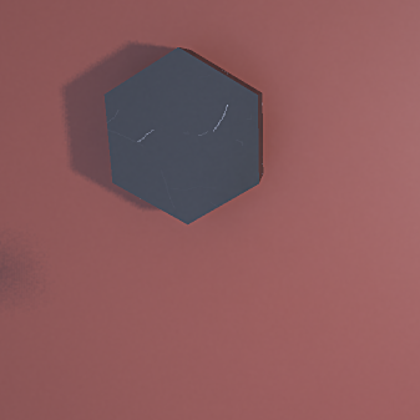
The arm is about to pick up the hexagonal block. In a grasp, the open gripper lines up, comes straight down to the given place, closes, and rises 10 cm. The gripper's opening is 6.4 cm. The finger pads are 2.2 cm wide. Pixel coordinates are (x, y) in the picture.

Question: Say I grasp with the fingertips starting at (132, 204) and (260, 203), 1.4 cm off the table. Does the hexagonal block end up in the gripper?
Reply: No
